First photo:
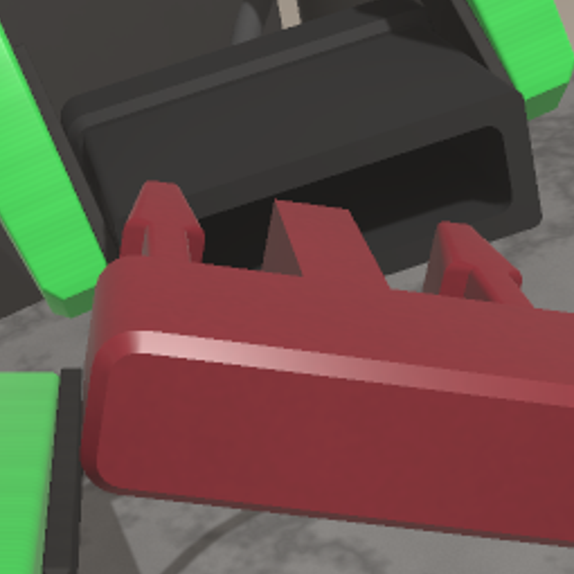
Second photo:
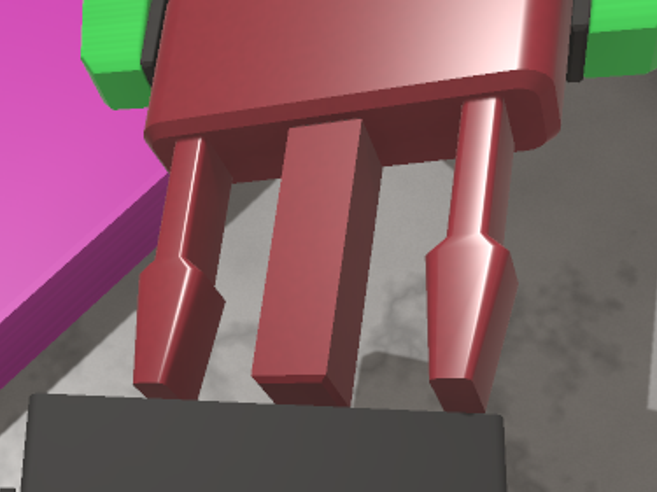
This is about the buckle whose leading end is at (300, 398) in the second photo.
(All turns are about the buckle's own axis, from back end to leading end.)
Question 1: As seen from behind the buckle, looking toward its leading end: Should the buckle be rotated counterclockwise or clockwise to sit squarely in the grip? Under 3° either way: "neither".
counterclockwise
